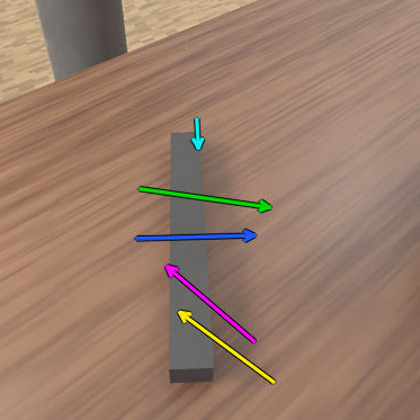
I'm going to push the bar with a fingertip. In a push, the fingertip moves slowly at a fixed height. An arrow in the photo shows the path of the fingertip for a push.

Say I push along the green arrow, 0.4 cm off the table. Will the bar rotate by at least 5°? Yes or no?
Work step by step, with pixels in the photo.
The push goes from (140, 188) to (269, 207).
In the photo, it goes mostly right.
The center of mass is at (187, 233).
The push's line passes above the center of mass.
Pushing right, above the center of mass, turns it clockwise.
Answer: Yes
